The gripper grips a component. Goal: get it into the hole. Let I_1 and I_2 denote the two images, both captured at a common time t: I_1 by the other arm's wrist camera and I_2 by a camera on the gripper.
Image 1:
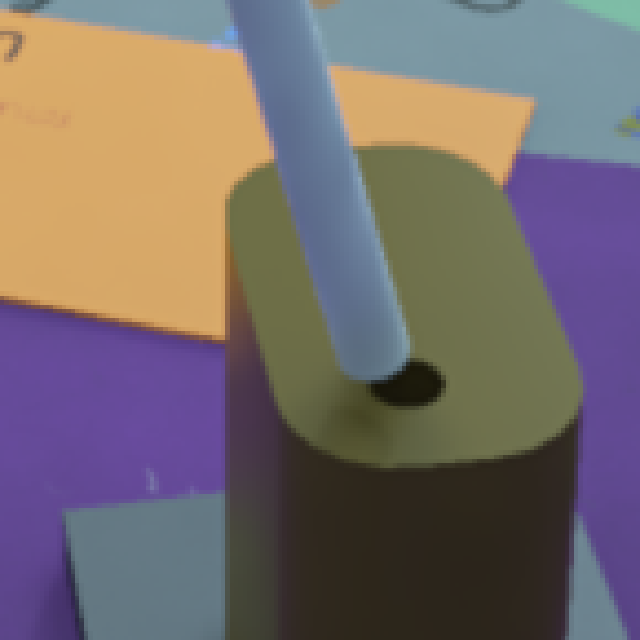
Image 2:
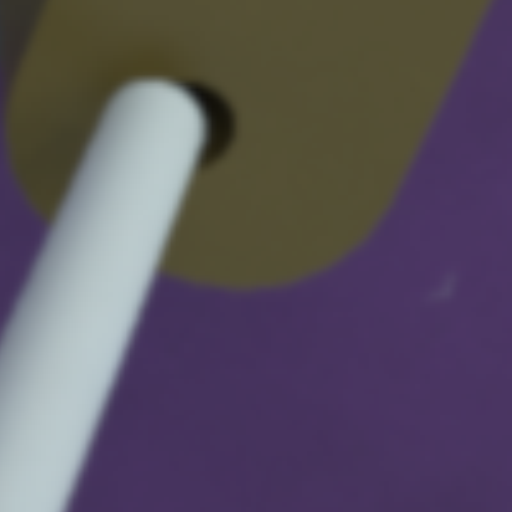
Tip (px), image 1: (374, 353)
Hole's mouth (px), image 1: (406, 382)
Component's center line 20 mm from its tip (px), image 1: (318, 170)
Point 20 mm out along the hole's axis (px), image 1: (412, 177)
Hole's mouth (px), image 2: (184, 127)
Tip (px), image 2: (153, 126)
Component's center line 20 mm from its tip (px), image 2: (82, 299)
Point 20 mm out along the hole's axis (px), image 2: (217, 307)
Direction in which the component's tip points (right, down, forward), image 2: [0.27, -0.46, 0.85]
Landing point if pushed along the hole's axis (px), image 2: (150, 104)
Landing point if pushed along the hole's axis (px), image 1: (373, 380)
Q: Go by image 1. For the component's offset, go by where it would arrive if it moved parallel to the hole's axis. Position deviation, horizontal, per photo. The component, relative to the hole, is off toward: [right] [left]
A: Left
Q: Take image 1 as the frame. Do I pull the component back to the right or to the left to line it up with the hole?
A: right
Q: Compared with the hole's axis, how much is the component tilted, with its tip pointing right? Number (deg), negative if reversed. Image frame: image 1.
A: 13
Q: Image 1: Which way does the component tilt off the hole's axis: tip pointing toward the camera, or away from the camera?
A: Away
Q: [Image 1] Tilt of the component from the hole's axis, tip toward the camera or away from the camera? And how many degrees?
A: 8° away
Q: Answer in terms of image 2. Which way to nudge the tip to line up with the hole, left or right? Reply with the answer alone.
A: Right
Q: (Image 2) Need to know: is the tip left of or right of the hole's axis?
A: Left
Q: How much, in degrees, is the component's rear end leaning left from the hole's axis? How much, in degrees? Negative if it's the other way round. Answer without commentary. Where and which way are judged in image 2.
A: 15
